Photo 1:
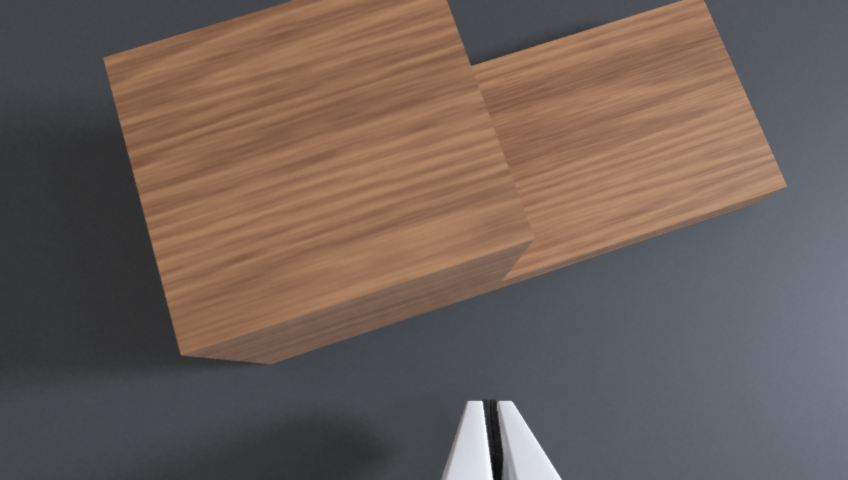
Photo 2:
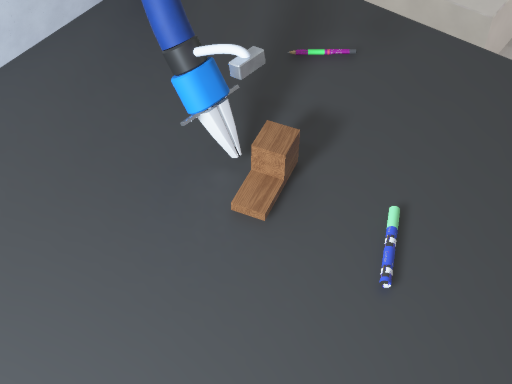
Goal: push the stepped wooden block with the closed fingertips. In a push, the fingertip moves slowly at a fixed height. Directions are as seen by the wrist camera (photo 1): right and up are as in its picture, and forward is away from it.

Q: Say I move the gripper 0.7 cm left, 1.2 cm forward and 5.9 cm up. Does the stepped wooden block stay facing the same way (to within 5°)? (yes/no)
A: no
